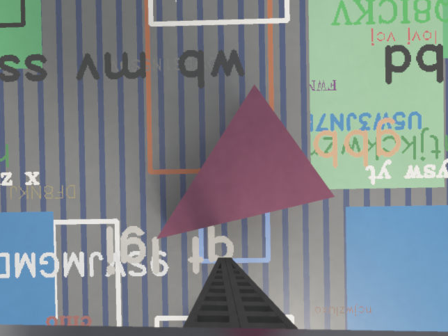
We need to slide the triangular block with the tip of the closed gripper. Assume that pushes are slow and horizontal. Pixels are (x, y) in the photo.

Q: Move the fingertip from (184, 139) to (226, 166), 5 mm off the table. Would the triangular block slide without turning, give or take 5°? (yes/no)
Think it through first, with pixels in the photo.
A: In the photo, it goes mostly right.
The center of mass is at (243, 173).
The push's line passes through the center of mass.
Pushing right, through the center of mass, slides it with almost no turn.
Answer: yes
